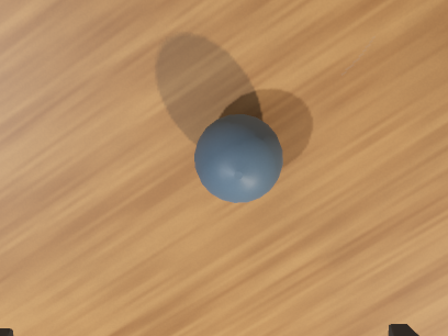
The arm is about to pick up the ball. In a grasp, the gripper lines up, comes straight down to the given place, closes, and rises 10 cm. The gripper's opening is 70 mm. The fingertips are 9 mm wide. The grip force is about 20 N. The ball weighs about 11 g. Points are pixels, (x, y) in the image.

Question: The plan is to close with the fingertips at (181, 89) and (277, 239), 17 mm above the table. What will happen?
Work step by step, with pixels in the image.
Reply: Way in: clear.
The fingers overlap it by 16 mm from their tips.
Width at the pads: 32 mm
Once gripped, the pads press on it about 10° from head-on.
Weight: about 11 g
Center of mass: (238, 158), 4 mm horizontally from the middle of where it's gripped
The pads can hold that.
Answer: It's held firmly, and lifts cleanly.
